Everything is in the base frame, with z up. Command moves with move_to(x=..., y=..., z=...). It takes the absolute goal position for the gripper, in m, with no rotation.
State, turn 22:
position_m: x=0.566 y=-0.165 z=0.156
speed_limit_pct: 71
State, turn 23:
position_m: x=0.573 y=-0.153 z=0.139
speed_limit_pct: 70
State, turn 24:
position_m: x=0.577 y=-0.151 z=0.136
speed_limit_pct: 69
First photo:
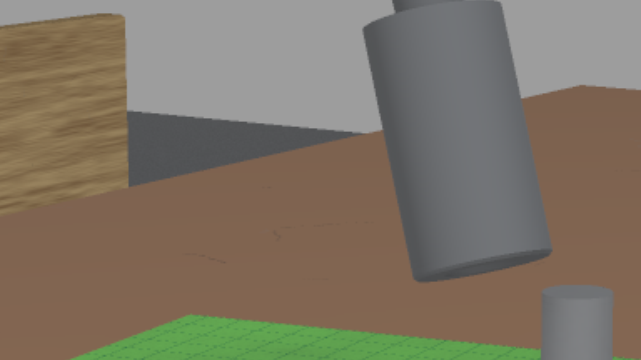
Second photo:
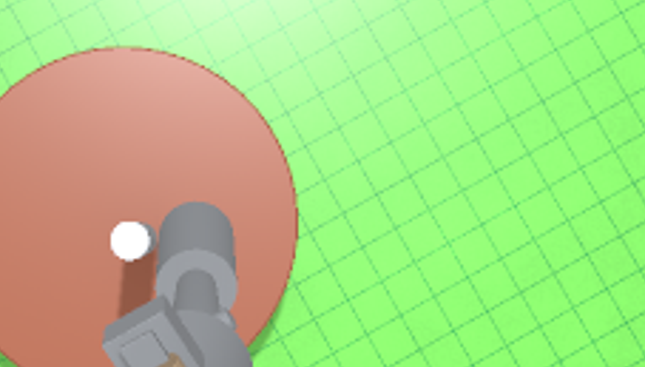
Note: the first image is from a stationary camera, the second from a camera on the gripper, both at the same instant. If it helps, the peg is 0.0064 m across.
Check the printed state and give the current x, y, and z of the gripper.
x=0.577 y=-0.151 z=0.136
